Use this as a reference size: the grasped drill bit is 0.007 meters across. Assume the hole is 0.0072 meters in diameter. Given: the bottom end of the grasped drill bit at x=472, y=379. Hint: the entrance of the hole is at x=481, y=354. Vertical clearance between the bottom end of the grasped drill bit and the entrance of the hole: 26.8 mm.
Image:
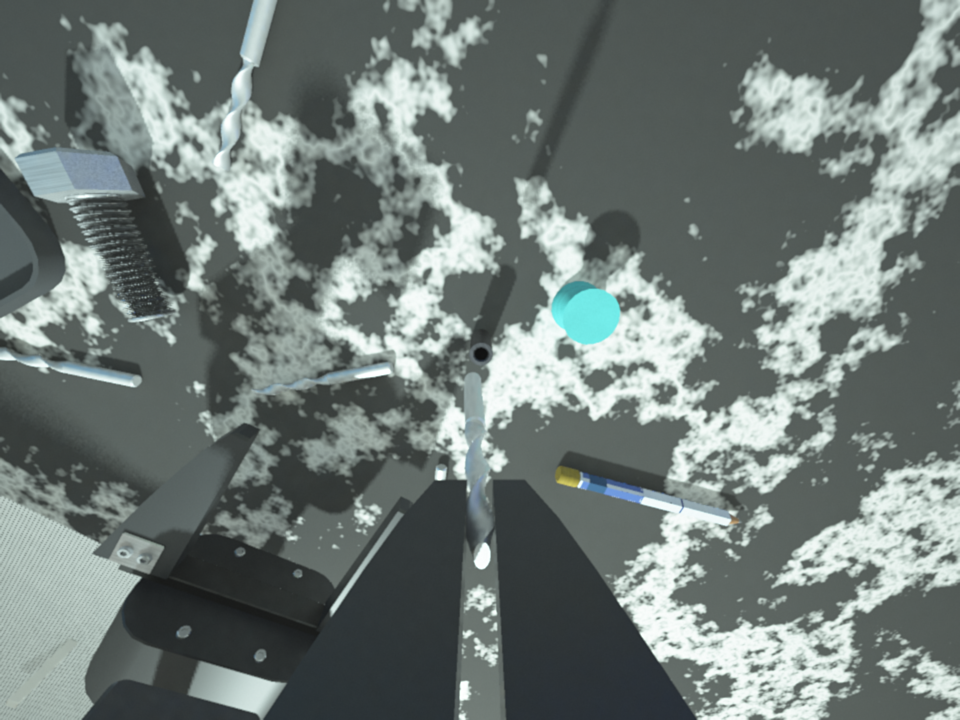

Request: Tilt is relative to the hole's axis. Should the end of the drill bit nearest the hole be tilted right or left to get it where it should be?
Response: right

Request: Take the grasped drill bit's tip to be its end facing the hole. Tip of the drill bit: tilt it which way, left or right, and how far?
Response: 2° to the right

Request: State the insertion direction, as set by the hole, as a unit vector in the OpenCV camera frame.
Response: [0.00, -0.35, 0.94]

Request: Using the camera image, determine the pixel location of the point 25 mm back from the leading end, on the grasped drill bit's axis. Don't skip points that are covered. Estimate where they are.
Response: x=474, y=407

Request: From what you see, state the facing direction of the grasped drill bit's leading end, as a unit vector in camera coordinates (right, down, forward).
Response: [-0.04, -0.35, 0.94]

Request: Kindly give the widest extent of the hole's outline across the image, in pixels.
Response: 14

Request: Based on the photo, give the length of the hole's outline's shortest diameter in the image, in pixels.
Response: 13

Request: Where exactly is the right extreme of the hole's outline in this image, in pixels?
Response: x=488, y=354

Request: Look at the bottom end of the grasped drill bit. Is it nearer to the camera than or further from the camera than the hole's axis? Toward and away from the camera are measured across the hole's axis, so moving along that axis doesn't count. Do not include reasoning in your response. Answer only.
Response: further

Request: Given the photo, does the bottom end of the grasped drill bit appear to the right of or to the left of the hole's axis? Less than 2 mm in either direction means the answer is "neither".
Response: left

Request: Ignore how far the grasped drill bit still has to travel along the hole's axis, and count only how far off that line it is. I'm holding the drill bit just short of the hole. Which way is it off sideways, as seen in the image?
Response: Left.
